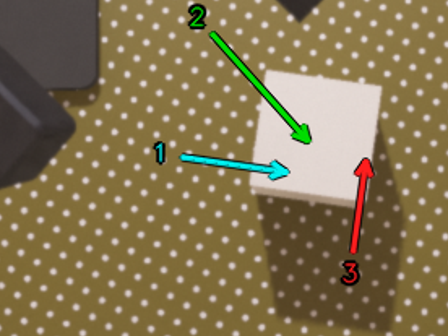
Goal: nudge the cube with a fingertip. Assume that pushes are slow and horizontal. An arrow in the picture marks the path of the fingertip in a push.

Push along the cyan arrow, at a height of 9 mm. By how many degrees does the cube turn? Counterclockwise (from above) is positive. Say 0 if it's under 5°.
22
